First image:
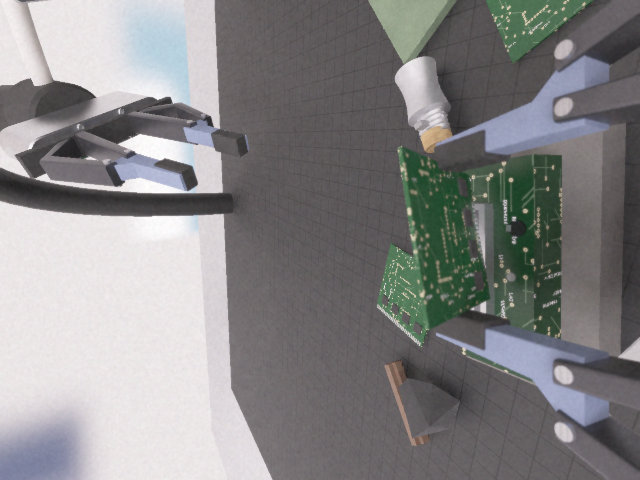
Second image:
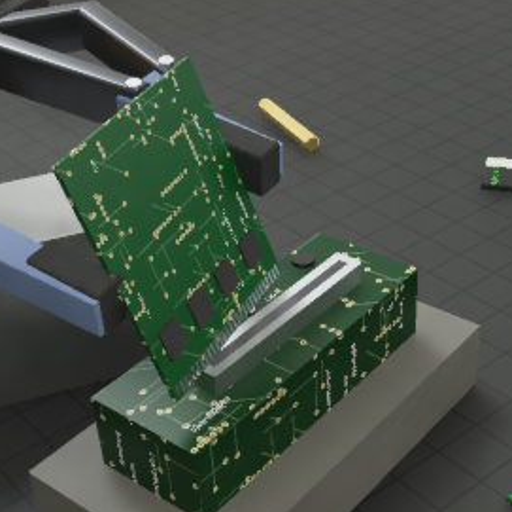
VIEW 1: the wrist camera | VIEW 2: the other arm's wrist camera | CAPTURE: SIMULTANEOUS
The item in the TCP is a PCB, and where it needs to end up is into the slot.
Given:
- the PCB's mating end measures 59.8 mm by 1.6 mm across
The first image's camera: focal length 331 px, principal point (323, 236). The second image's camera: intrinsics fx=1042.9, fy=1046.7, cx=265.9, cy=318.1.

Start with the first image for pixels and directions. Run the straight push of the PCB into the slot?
No. Tilt the PCB's rear end 19 degrees away from the camera, pivoting on its leading end. Turn it 11 degrees clockwise, as seen from its rear end. Move the PCB 17.1 mm down in the image and 7.6 mm away from the camera. Then guide it straight in.
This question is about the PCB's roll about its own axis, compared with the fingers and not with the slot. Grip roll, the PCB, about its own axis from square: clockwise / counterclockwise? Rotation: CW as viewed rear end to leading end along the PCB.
Counterclockwise
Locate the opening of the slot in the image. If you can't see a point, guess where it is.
(476, 272)
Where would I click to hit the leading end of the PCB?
(478, 236)
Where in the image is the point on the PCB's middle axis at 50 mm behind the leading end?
(436, 235)
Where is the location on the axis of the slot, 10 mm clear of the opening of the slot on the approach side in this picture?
(463, 276)
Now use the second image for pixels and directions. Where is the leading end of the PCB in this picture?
(231, 333)
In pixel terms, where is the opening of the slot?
(280, 309)
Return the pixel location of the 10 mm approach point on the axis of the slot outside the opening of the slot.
(279, 280)
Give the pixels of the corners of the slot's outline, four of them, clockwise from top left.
(204, 362), (339, 259), (348, 263), (214, 367)
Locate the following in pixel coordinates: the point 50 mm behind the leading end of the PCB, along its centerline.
(156, 174)
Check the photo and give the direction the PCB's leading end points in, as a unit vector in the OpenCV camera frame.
[0.36, 0.81, 0.46]
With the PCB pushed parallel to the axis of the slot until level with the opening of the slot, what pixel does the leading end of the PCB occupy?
(232, 339)
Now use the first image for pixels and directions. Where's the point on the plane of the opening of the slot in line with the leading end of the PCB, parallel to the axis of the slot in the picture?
(480, 235)
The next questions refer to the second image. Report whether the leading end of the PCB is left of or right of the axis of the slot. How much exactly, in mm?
Left, 14.3 mm
